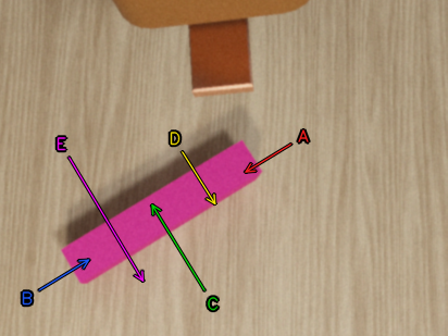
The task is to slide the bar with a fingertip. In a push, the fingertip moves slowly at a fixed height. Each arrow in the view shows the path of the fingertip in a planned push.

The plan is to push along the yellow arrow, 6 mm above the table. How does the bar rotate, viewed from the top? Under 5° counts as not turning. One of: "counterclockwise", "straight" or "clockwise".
clockwise
